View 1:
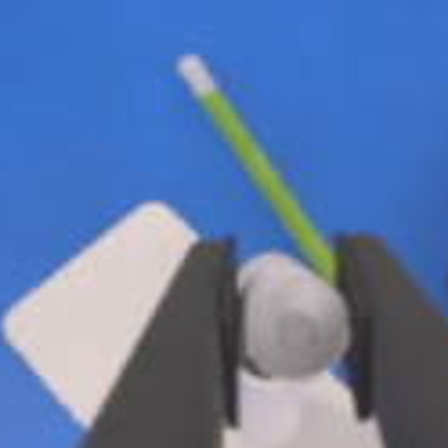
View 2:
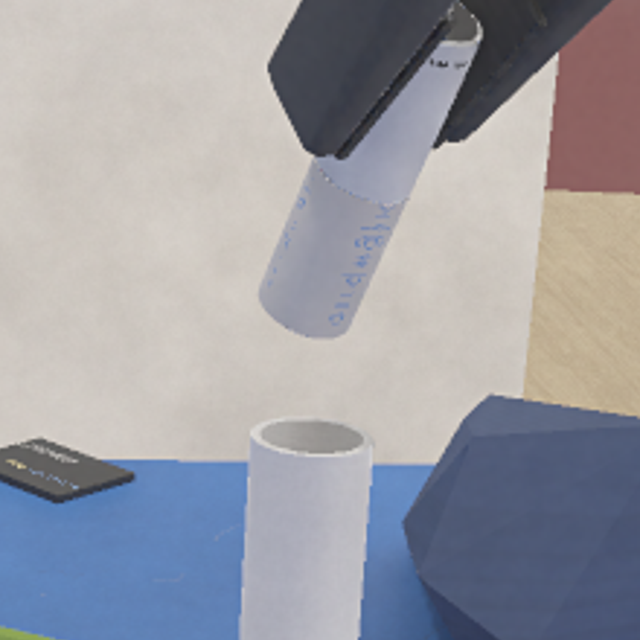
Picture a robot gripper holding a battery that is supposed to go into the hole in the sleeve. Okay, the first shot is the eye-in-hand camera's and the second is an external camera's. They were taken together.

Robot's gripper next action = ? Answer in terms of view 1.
Swing the battery's top 4.1° left and 25.4° away from the camera, pivoting on its lower end. Move the battery 4 mm towards the camera. Then slide it straight in.
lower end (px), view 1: [272, 292]
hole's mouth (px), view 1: [270, 342]
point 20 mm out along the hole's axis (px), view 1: [272, 309]
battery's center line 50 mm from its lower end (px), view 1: [296, 329]
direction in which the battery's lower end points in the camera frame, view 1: [-0.13, 0.00, 0.99]
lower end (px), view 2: [303, 308]
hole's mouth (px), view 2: [312, 436]
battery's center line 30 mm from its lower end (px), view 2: [378, 138]
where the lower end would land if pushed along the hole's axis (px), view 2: [296, 428]
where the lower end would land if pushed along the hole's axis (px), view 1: [270, 323]
